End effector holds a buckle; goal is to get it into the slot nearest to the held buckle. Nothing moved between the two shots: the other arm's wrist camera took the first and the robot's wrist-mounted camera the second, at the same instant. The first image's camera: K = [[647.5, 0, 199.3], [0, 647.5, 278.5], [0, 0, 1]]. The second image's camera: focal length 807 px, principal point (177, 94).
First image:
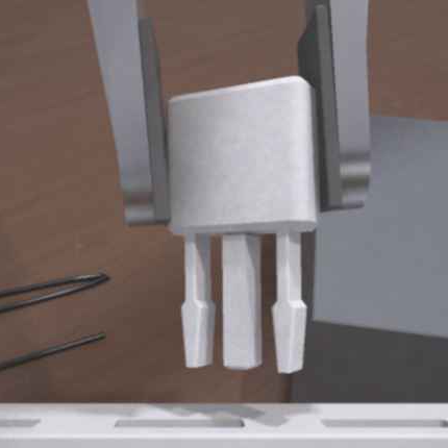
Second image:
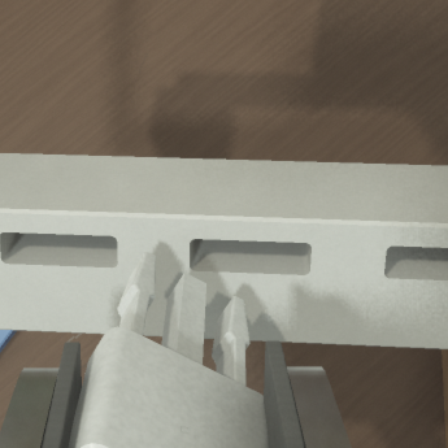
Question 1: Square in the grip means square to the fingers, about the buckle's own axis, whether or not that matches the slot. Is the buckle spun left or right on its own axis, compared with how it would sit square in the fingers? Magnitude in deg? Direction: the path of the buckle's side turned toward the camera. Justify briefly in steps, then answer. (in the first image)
Across its tip, its midline runs from (193, 364) to (296, 370)
Square in the fingers, that would run from (186, 368) to (299, 366)
So it's rolled about 28° left
Answer: Left, 28 degrees
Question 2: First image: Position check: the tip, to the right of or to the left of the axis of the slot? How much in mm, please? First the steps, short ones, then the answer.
Tip at (243, 367), slot at (179, 423)
Gap along the axis ≈ 7.9 mm
Pushed straight in, it lands at (243, 421)
Its miss has a component of 63.2 px right
Scale that way ≈ 6.94 px/mm
Offset = 63.2 / 6.94 = 9.1 mm
Answer: Right, 9.1 mm
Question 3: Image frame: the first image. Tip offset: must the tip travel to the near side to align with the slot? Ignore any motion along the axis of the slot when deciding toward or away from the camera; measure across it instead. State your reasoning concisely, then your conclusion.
The first image: tip at (243, 367), slot at (179, 423)
The second image: tip at (187, 289), slot at (249, 257)
Let g be the gap along the axis, d the offset away from the first image's camera, and s the offset to the right in the first image
s ≈ 9.1 mm
In the first image it looks 7.8 mm out along the axis: 0.98 g + 0.21 d - 0.01 s = 7.8
In the second image it looks 4.5 mm out along the axis: 0.52 g + 0.85 d - 0.05 s = 4.5
Solving: g = 7.8 mm, d = 1.0 mm
Answer: Yes
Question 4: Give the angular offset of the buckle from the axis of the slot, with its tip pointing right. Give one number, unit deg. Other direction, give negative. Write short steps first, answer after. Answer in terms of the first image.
Tip at (243, 367)
30 mm back along its center line: (240, 160)
If it were straight, that would be at (242, 160)
The difference has a component of 2.3 px left
At about 6.89 px/mm, that's 2.3 / 6.89 = 0.3 mm
Its rear end leans asin(0.3 / 30) = 1° that way, so its tip points right
Answer: 1
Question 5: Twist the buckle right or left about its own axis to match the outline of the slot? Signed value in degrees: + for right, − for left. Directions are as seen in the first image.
28
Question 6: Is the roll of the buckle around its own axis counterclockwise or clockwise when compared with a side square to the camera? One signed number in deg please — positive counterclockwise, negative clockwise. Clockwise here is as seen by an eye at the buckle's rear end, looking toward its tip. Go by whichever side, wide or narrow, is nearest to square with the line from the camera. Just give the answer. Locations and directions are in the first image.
-25
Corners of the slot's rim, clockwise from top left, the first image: (117, 419), (243, 419), (245, 427), (112, 427)
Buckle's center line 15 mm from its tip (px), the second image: (180, 356)
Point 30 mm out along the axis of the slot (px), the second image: (252, 392)
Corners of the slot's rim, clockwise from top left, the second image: (189, 238), (312, 243), (309, 275), (189, 270)
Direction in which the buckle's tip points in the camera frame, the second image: [0.06, -0.34, 0.94]
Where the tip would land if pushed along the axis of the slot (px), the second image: (190, 260)
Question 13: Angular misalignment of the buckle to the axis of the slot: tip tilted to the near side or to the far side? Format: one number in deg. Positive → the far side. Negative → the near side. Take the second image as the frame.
0
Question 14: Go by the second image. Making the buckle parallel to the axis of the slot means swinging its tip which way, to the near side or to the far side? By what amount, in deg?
0 degrees
